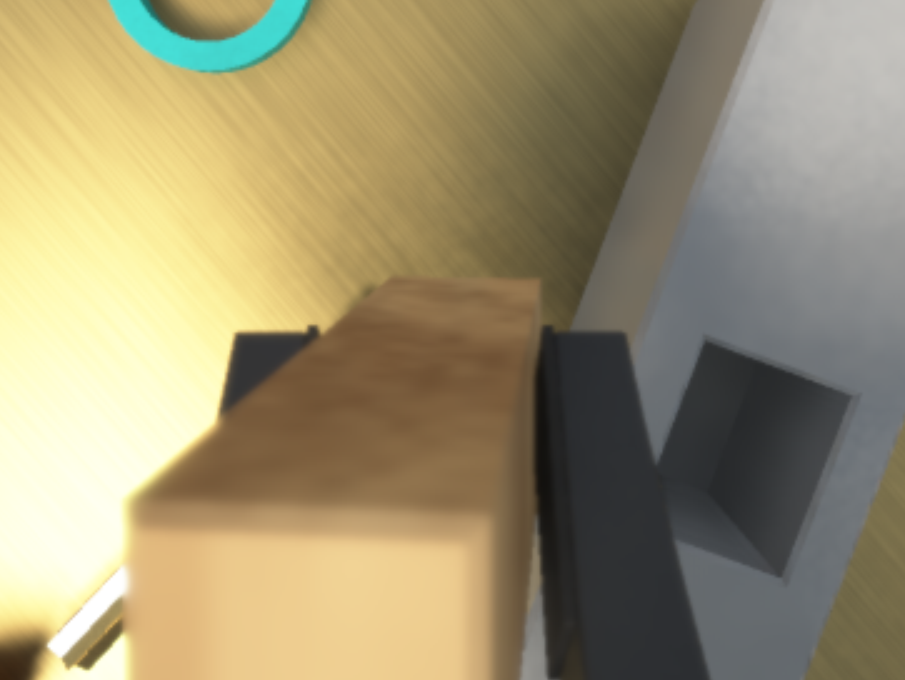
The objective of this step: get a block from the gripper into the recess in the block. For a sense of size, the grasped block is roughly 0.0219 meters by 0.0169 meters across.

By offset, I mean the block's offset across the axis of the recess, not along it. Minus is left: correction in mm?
37.7 mm
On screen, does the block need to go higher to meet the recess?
No
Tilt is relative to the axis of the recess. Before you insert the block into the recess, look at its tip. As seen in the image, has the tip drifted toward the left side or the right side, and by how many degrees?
The right side, 9 degrees
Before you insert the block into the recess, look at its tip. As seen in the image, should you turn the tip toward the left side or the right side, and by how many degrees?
The left side, 9 degrees
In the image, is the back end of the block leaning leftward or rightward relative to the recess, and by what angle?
Leftward, 9°
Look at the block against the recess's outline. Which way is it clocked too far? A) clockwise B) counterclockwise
B
